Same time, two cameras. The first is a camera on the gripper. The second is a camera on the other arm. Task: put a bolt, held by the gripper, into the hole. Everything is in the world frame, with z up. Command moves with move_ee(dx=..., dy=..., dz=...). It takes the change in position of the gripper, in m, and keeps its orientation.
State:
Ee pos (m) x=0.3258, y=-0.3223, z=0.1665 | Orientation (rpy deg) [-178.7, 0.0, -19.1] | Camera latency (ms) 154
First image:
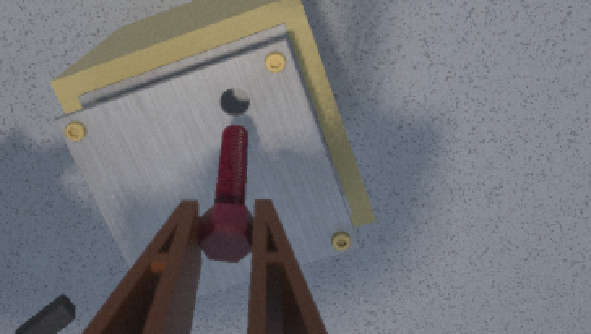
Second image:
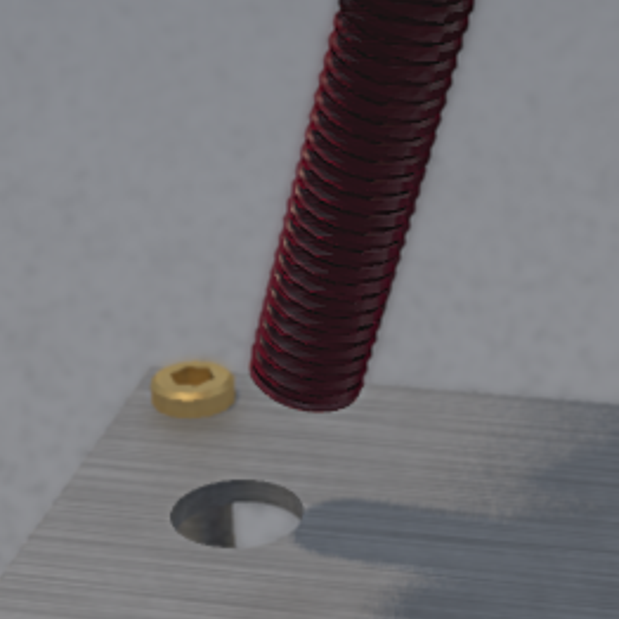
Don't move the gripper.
move_ee(dx=0.0000, dy=0.0000, dz=0.0000)
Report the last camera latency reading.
154 ms
